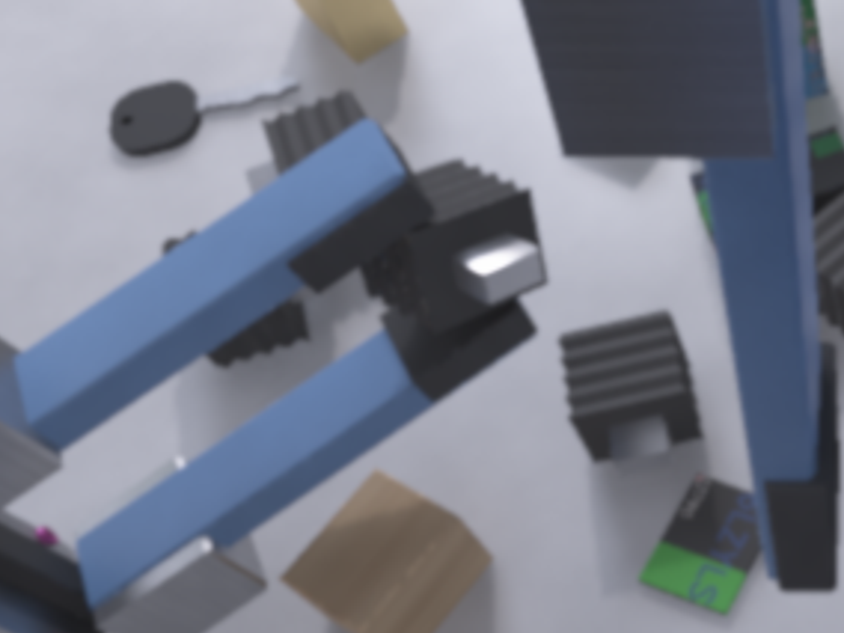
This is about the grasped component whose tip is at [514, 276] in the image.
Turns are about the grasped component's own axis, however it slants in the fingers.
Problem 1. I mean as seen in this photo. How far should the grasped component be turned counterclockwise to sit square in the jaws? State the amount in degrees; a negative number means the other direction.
28
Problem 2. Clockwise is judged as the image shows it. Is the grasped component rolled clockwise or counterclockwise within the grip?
clockwise
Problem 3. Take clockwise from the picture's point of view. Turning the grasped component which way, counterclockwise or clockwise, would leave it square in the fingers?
counterclockwise
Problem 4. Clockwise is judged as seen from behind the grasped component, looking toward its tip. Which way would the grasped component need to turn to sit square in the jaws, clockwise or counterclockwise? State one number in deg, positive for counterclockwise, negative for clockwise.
-28
